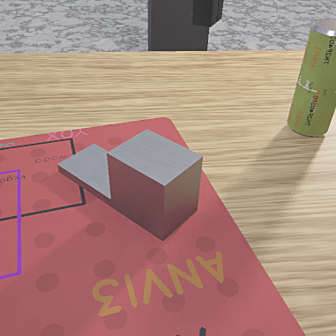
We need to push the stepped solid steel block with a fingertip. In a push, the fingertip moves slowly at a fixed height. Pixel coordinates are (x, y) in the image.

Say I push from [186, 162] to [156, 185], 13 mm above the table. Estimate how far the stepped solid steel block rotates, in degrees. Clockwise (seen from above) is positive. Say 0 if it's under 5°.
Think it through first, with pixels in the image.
In the image, it goes mostly left.
The center of mass is at [144, 181]. Projected to the push's height, it's at [144, 193].
The push's line passes through the center of mass.
Pushing left, through the center of mass, slides it with almost no turn.
Answer: 0
